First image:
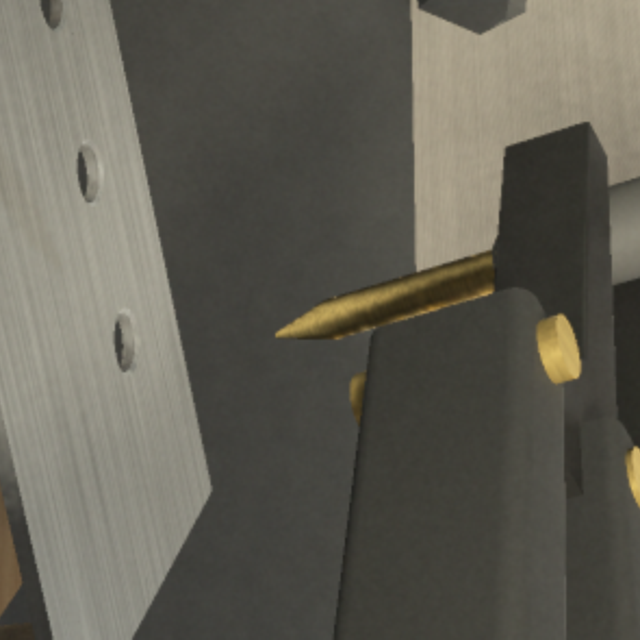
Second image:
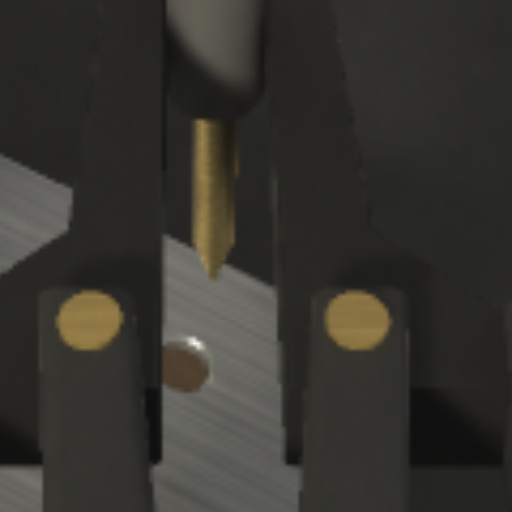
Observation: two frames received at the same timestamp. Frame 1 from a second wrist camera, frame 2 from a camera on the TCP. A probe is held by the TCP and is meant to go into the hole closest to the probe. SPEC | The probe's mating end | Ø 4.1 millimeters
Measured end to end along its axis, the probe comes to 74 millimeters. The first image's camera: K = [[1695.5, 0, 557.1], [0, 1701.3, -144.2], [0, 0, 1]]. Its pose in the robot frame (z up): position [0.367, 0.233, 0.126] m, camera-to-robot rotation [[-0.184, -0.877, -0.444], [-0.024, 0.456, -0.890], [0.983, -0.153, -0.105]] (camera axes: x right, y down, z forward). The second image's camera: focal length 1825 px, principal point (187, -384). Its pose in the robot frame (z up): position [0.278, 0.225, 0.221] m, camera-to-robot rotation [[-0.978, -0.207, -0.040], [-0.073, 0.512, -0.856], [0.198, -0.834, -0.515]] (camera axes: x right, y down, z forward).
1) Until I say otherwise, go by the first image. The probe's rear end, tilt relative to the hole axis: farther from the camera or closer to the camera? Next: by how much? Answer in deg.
Closer, 7.7°

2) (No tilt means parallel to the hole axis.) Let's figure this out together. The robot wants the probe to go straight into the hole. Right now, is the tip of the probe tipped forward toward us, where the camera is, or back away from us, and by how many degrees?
Back away from us, 7.7 degrees.

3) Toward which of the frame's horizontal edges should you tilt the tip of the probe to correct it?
Toward the top edge

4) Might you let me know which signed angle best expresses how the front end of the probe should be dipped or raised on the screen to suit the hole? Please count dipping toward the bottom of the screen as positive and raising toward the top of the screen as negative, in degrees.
-8.5°

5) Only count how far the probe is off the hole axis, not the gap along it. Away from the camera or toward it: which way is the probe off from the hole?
toward

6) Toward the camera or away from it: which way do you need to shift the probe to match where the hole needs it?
Away
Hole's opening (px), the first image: (127, 341)
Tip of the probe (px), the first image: (276, 335)
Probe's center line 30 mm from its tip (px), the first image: (551, 253)
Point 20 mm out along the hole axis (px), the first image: (314, 317)
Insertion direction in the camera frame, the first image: [-0.98, 0.15, 0.11]
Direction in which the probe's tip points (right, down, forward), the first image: [-0.93, 0.32, 0.19]
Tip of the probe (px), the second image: (213, 278)
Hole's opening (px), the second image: (182, 363)
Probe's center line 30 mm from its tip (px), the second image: (215, 58)
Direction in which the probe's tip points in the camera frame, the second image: [0.00, 0.86, 0.52]
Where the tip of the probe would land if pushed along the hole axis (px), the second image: (181, 380)
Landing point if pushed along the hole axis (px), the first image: (122, 355)
